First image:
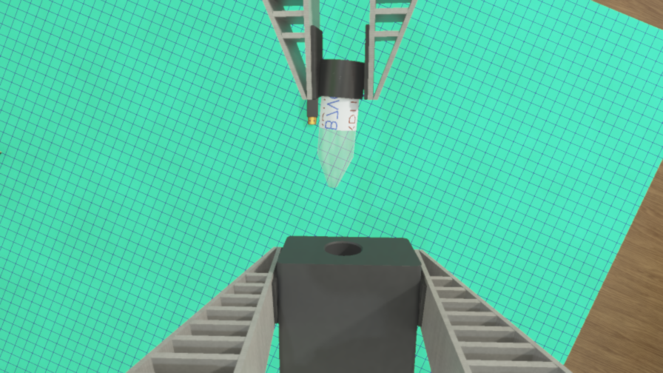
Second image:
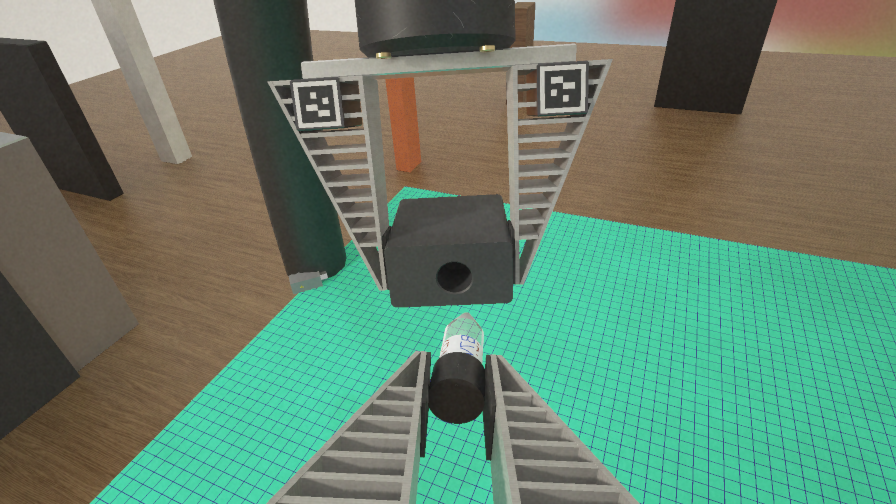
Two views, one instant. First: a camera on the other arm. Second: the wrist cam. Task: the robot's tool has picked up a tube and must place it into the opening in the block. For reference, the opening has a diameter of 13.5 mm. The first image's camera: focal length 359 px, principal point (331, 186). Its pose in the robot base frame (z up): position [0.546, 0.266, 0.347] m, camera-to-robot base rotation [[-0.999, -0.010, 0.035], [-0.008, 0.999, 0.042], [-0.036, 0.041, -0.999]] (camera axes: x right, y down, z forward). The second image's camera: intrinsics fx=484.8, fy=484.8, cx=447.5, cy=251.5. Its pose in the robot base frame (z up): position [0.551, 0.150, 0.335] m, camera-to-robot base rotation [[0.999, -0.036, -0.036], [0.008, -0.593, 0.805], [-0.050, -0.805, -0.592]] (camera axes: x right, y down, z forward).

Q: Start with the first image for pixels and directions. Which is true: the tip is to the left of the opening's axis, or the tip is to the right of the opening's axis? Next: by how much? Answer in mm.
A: 4 mm left
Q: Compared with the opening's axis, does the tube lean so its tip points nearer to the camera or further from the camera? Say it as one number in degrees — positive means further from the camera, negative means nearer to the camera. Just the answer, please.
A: 3
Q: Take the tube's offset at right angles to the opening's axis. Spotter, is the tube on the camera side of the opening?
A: No
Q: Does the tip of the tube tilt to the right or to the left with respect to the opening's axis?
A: Left
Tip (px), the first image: (332, 186)
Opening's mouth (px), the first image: (343, 248)
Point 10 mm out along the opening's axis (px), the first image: (343, 221)
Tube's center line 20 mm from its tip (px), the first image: (337, 130)
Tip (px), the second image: (466, 316)
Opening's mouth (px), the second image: (454, 278)
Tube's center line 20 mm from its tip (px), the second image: (462, 350)
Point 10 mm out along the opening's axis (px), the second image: (454, 291)
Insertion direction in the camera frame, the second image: [0.03, -0.45, 0.89]
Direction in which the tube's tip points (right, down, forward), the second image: [0.10, -0.41, 0.91]
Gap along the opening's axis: 23 mm
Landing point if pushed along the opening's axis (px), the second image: (465, 282)
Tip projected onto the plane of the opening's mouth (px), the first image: (331, 245)
